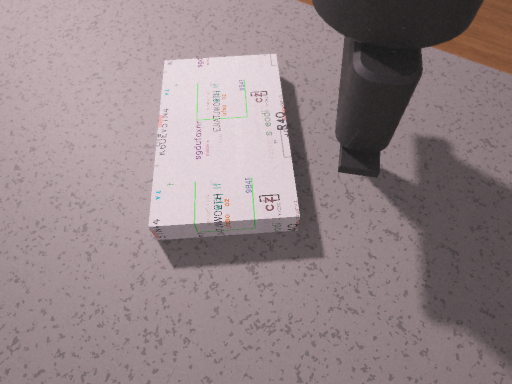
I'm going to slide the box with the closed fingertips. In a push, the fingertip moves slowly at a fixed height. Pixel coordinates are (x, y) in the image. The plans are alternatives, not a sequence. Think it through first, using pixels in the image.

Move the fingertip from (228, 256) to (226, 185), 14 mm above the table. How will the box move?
Center of mass: (223, 135)
Looking along the push, its line passes 2 mm right of the center of mass.
That leaves almost no lever to turn it.
Answer: It slides along with almost no turn.

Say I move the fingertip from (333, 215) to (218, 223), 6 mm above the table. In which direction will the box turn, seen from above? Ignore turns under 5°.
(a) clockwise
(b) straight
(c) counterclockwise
Center of mass: (223, 135)
Looking along the push, its line passes 70 mm left of the center of mass.
Pushing on the left turns it clockwise.
Answer: a

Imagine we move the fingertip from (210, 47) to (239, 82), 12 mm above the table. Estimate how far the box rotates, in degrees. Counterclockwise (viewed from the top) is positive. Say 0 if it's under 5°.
Center of mass: (223, 135)
Looking along the push, its line passes 38 mm left of the center of mass.
Pushing on the left turns it clockwise.
Answer: -10

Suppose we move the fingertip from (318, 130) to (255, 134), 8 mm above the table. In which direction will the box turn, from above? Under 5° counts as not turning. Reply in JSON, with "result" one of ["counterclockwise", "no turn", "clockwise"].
Center of mass: (223, 135)
Looking along the push, its line passes 1 mm right of the center of mass.
That leaves almost no lever to turn it.
Answer: {"result": "no turn"}

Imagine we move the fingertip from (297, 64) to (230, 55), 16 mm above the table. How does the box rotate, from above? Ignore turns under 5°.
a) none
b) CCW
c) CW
Center of mass: (223, 135)
Looking along the push, its line passes 83 mm right of the center of mass.
Pushing on the right turns it counterclockwise.
Answer: b

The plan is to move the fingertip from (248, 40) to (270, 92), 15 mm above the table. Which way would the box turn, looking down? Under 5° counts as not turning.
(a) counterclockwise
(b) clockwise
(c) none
Center of mass: (223, 135)
Looking along the push, its line passes 46 mm left of the center of mass.
Pushing on the left turns it clockwise.
Answer: b
